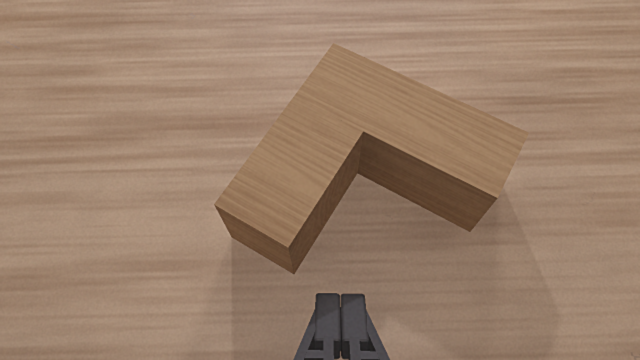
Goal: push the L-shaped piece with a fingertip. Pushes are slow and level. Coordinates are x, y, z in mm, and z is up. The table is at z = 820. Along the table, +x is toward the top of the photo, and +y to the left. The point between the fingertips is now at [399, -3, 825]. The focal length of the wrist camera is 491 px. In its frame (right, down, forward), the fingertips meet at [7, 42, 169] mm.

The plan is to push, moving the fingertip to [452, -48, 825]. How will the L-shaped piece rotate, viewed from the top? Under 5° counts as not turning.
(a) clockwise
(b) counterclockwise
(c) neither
b
